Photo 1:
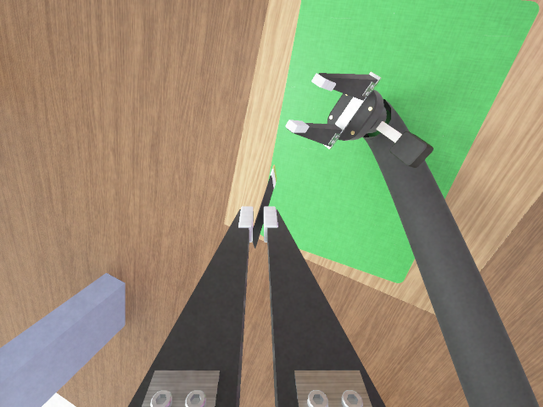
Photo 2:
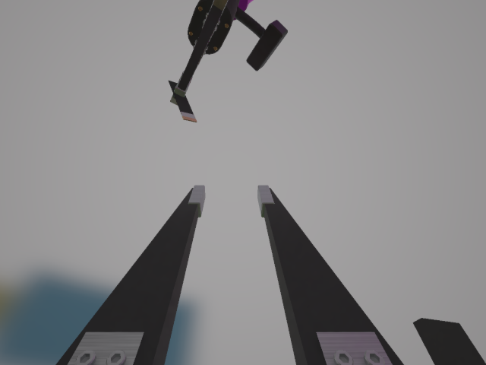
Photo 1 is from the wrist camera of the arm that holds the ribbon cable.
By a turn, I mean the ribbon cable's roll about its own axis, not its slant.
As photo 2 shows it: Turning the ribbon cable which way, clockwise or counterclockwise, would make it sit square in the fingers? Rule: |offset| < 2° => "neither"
counterclockwise
